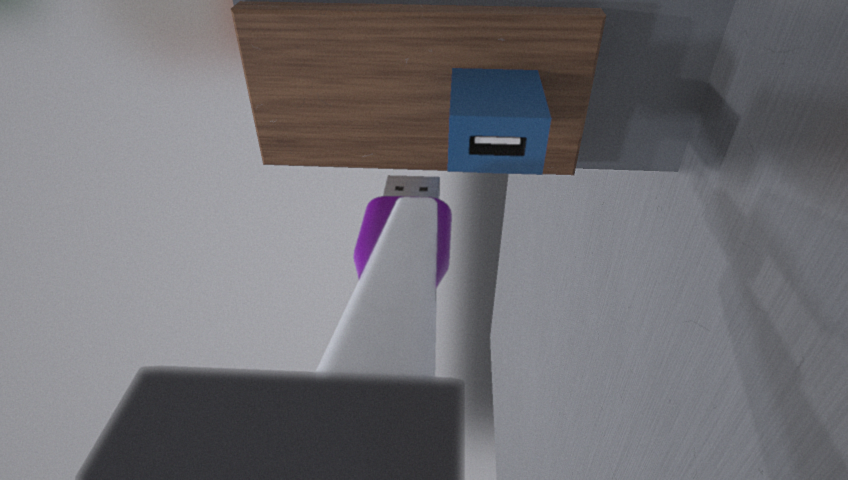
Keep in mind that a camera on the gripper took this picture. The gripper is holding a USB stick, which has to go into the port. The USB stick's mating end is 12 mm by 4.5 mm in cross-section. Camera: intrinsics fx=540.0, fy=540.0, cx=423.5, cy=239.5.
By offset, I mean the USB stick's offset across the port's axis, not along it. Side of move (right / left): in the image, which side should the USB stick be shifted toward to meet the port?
Right

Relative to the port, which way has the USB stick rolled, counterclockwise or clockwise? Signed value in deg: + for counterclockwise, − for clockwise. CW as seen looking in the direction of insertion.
1

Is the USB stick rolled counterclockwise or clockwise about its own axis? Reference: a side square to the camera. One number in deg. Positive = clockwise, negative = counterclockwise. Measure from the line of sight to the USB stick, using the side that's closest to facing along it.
-9

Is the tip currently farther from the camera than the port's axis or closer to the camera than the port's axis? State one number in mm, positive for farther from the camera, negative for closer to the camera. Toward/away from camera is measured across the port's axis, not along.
10

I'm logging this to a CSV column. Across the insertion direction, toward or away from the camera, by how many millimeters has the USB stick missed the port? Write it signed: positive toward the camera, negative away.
-10

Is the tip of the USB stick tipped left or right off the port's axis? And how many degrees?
right, 1°

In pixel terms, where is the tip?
(413, 183)

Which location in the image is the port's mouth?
(497, 146)

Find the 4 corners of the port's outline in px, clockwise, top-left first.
(469, 135), (527, 137), (524, 156), (468, 154)

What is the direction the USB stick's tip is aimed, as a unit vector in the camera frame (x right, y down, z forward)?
[0.07, -0.61, 0.79]

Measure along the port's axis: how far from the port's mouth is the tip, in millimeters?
0 mm

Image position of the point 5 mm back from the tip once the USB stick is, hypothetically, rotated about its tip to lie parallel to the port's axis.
(412, 195)

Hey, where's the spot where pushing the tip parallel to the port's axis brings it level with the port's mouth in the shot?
(413, 183)
